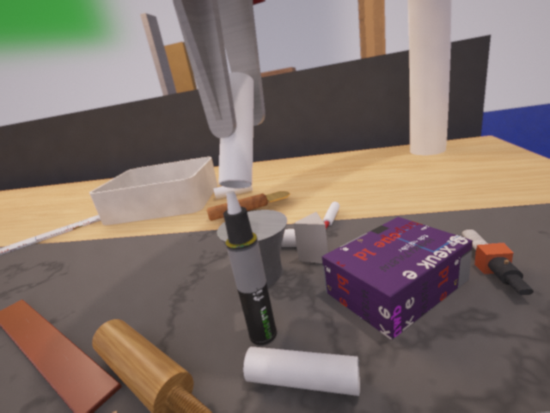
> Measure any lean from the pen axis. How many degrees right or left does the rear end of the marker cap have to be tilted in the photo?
14° left.

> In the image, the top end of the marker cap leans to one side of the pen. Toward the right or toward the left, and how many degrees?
Toward the right, 14°

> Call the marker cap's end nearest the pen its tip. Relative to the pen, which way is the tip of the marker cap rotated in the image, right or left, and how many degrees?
Left, 14 degrees

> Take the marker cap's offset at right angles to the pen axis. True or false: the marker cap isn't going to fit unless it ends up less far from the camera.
False

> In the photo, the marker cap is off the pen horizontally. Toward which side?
The right side

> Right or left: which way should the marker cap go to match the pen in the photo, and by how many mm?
Left, 3.2 mm

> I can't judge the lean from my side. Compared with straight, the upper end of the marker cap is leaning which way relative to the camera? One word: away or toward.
away

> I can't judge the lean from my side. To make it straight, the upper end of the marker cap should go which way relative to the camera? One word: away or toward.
toward
